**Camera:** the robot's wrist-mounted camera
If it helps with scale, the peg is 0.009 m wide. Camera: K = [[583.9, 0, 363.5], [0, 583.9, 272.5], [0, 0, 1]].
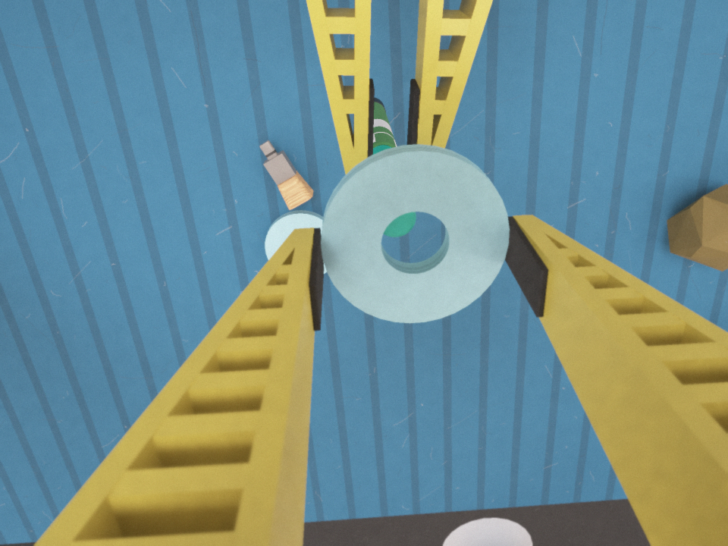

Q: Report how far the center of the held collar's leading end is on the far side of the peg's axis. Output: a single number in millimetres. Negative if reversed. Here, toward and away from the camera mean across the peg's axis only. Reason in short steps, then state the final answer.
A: Leading end at (412, 233), peg at (395, 218)
Gap along the axis ≈ 1.1 mm
Pushed straight on, it lands at (412, 231)
Its miss has a component of 16.5 px away from the camera
Scale that way ≈ 4.31 px/mm
Offset = 16.5 / 4.31 = 3.8 mm
Final answer: 3.8
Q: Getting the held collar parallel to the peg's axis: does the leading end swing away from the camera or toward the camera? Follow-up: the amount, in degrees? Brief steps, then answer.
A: If it were straight, the held collar would be seen about 22° from end-on
It's seen about 25° from end-on
Its rear end leans 25 - 22 = 3° away from the camera, so its leading end points toward the camera
Final answer: away, 3 degrees
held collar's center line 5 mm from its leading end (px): (415, 243)
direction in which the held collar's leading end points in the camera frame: [-0.03, -0.47, 0.88]
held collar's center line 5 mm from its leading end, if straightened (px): (415, 242)
